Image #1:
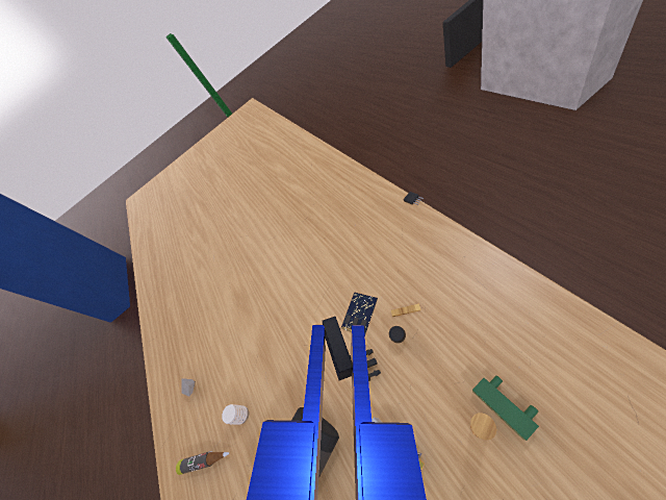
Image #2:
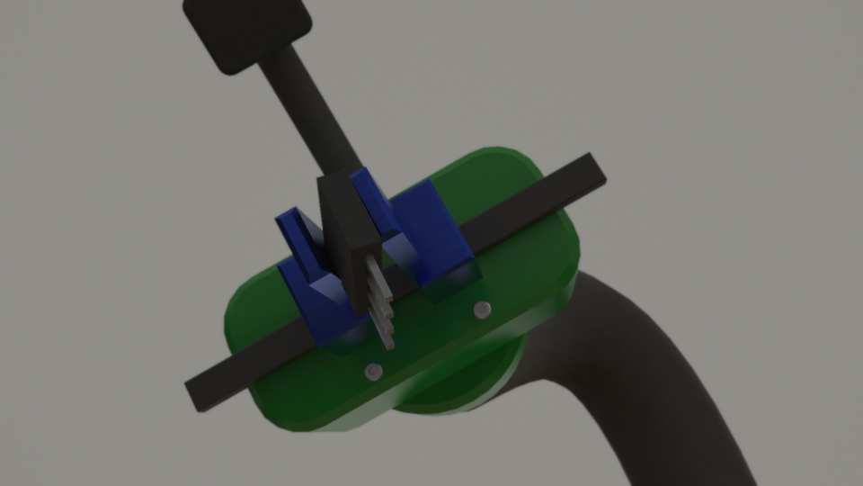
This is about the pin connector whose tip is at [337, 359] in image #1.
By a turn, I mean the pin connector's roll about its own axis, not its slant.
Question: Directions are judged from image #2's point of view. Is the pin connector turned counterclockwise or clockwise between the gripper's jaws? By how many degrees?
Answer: 19.8° clockwise
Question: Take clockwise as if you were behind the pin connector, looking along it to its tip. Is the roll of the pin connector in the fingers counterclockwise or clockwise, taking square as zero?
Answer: counterclockwise
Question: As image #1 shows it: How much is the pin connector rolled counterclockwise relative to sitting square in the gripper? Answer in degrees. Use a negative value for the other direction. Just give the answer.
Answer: 19.8
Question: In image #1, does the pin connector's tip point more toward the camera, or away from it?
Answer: away
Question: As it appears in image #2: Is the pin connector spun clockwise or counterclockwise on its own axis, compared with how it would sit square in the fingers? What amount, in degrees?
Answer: 19.8° clockwise
